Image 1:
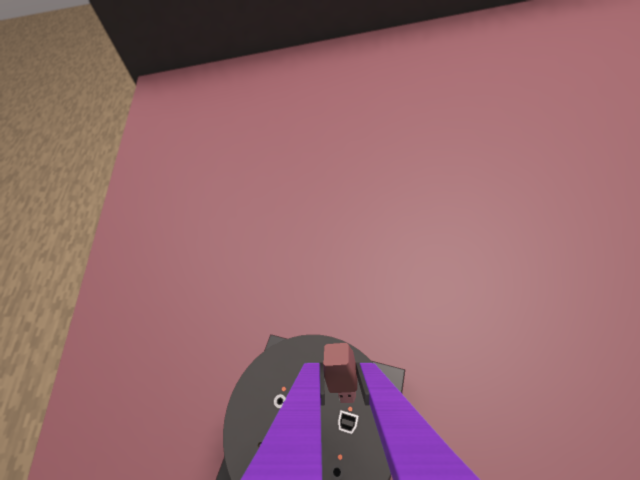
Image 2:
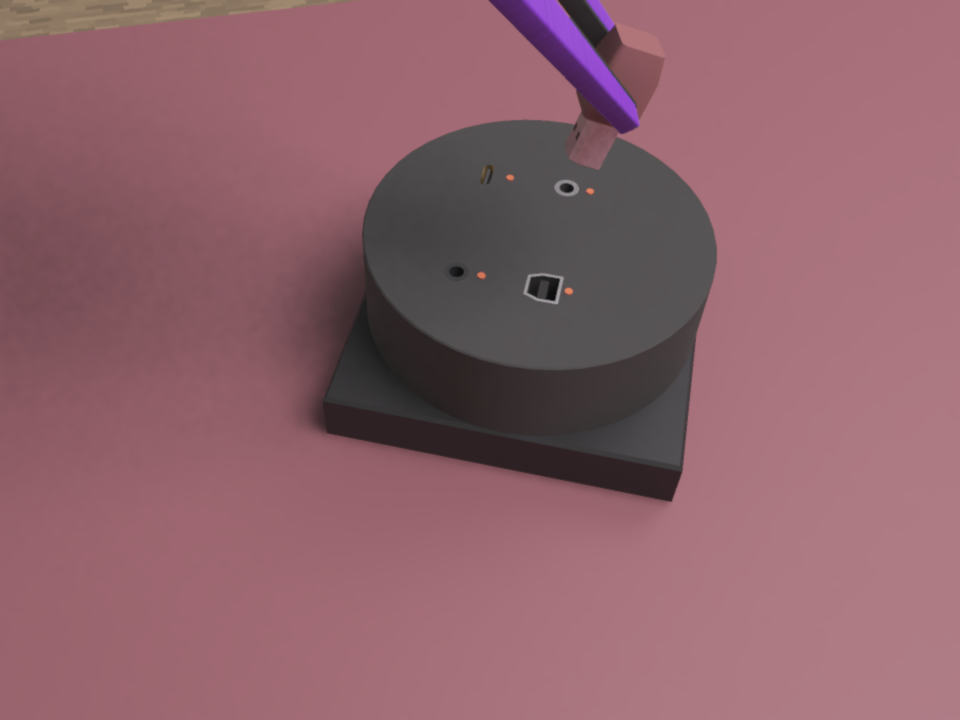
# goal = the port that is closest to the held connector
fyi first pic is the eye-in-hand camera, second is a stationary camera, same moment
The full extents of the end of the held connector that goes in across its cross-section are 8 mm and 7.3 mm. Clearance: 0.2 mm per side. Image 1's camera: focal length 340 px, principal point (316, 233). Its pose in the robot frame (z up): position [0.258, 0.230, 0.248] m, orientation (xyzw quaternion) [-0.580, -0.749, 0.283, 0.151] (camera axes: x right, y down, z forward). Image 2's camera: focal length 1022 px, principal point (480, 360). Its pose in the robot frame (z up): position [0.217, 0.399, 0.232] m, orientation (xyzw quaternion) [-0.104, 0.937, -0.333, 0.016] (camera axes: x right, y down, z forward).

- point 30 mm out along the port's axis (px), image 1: (345, 412)
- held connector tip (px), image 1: (347, 395)
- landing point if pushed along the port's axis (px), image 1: (349, 413)
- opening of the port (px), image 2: (543, 287)
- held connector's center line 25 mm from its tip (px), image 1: (338, 360)
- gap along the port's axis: 44.4 mm
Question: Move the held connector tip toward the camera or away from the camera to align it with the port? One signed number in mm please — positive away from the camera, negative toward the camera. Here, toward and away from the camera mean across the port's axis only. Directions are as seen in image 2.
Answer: 0.5
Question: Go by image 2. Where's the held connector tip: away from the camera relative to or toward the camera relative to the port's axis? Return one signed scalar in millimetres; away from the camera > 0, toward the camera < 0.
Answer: -0.5
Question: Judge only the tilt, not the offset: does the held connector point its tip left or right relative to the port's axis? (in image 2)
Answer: left
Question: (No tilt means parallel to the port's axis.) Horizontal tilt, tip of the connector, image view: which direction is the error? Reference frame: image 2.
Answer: Left
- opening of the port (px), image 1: (347, 422)
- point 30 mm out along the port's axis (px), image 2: (554, 200)
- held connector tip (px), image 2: (580, 156)
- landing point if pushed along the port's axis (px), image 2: (560, 291)
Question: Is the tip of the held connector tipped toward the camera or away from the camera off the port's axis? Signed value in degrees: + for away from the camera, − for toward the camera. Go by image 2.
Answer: -10.3
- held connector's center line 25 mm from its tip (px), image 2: (630, 59)
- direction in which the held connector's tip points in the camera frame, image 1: [0.20, 0.82, 0.54]
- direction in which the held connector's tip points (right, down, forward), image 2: [-0.35, 0.68, 0.64]
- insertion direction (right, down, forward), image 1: [0.10, 0.60, 0.79]
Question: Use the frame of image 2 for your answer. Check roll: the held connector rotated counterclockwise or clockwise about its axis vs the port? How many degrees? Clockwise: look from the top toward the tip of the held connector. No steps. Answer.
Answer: counterclockwise, 15.5°
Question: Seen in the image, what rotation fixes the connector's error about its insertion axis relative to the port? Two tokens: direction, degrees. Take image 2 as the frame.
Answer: clockwise 15.5
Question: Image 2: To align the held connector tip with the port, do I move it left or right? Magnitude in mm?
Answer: left, 4.6 mm
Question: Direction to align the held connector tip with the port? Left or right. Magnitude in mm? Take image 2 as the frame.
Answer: left, 4.6 mm
